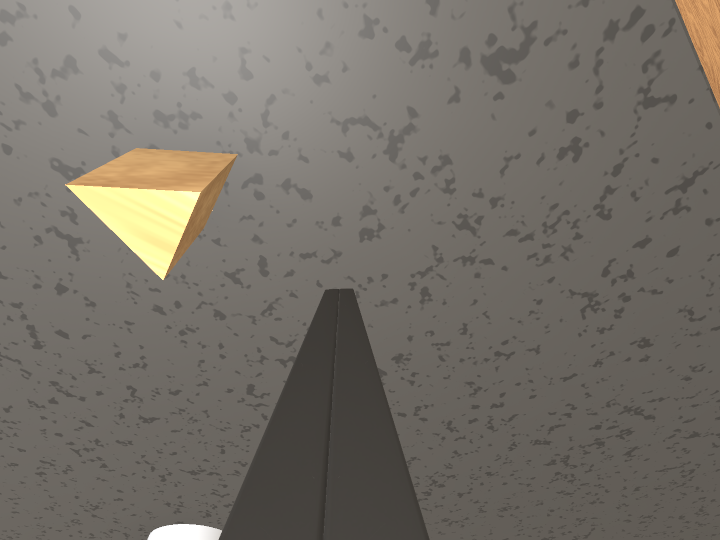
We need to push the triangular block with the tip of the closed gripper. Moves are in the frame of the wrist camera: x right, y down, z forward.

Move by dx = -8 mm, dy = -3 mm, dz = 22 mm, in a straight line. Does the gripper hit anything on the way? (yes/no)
no
